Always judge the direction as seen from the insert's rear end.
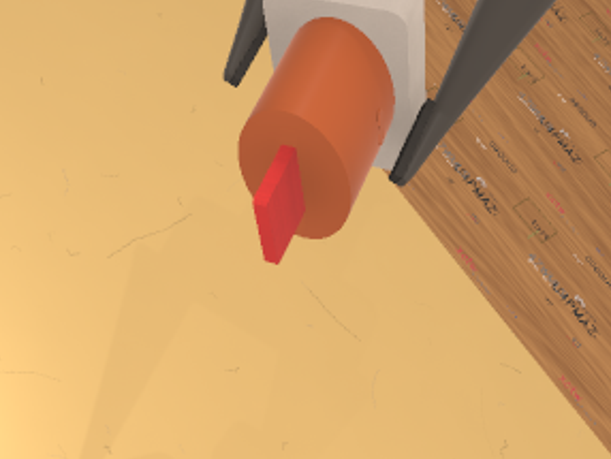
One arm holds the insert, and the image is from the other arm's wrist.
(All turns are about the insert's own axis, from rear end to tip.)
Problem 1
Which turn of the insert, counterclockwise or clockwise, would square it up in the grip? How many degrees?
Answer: Counterclockwise, 30°
